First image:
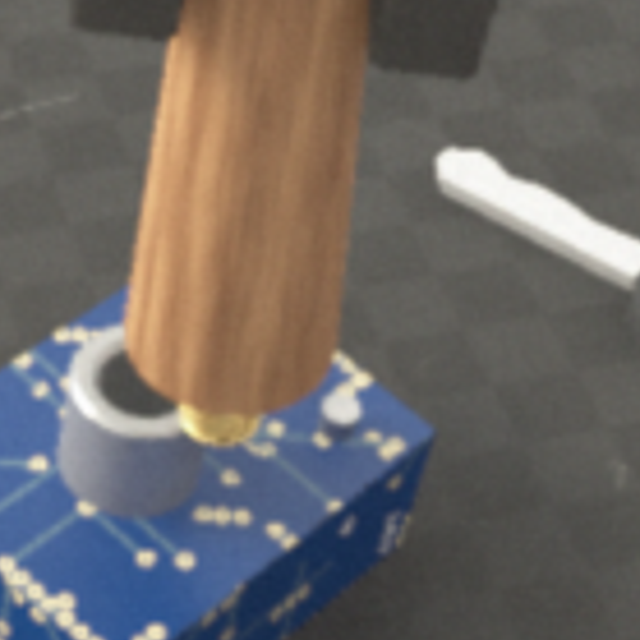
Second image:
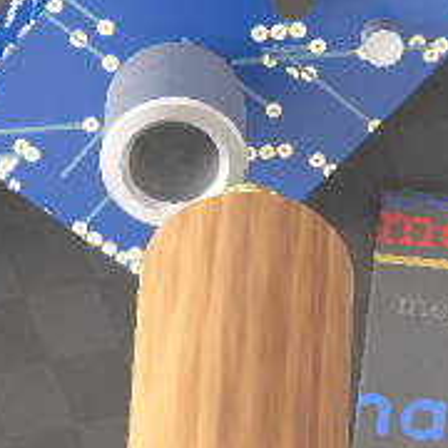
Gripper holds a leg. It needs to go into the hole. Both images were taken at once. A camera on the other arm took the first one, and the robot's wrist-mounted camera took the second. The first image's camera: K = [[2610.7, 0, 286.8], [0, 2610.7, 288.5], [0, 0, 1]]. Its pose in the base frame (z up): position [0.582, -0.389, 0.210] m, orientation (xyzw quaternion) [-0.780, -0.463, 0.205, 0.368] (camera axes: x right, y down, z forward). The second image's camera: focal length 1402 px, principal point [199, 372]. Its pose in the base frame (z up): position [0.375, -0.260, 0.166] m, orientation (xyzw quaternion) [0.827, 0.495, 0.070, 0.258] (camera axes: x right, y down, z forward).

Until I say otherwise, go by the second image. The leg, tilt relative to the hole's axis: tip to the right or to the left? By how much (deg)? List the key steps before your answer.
Tip at [249, 215]
30 mm back along its center line: [240, 401]
If it were straight, that would be at [262, 399]
The difference has a component of 21.8 px to the left
At about 11.93 px/mm, that's 21.8 / 11.93 = 1.8 mm
Its rear end leans asin(1.8 / 30) = 3° that way, so its tip points to the right
Final answer: 3° right

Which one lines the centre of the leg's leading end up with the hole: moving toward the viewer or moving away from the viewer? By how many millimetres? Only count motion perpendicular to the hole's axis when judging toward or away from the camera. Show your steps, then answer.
The second image: tip at [249, 215], hole at [174, 167]
The first image: tip at [220, 416], hole at [145, 377]
Let g be the gap along the axis, d the offset away from the second image's camera, and s the offset to the right in the second image
s ≈ 7.4 mm
In the second image it looks 4.6 mm out along the axis: 0.48 g + 0.87 d - 0.05 s = 4.6
In the first image it looks -2.4 mm out along the axis: 0.65 g - 0.76 d + 0.07 s = -2.4
Solving: g = 1.3 mm, d = 5.0 mm
Final answer: 5.0 mm toward

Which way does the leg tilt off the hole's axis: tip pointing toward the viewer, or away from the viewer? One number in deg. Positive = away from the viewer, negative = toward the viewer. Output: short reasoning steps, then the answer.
Tip at [249, 215]
30 mm back along its center line: [240, 401]
If it were straight, that would be at [262, 399]
The difference has a component of 1.6 px away from the viewer
At about 9.35 px/mm, that's 1.6 / 9.35 = 0.2 mm
Its rear end leans asin(0.2 / 30) = 0° that way
Final answer: 0
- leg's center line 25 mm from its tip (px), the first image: [243, 242]
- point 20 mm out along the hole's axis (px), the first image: [172, 240]
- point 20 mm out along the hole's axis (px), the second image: [172, 277]
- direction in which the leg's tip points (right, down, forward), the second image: [0.05, -0.61, 0.79]
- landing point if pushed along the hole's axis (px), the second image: [249, 208]
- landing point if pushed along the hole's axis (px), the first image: [218, 424]

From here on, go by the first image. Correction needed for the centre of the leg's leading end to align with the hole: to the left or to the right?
left

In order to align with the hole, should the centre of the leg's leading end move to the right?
no

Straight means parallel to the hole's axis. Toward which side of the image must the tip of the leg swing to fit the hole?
Left
